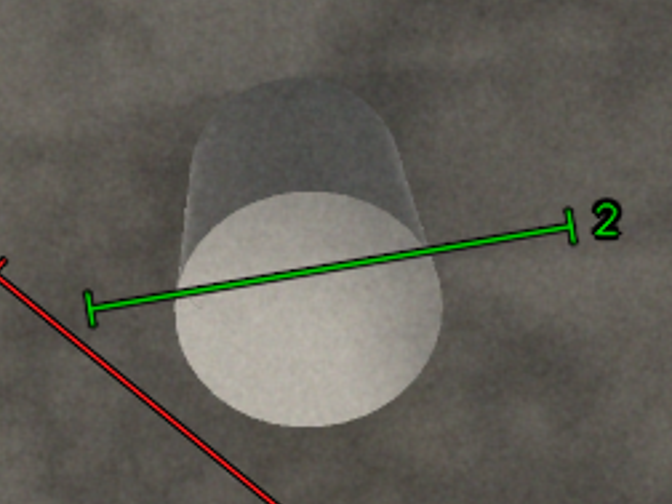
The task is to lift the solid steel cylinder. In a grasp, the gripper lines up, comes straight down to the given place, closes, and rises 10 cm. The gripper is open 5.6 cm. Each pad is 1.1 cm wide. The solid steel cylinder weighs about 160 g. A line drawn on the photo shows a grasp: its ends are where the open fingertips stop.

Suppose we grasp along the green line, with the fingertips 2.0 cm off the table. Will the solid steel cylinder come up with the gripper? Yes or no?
Yes
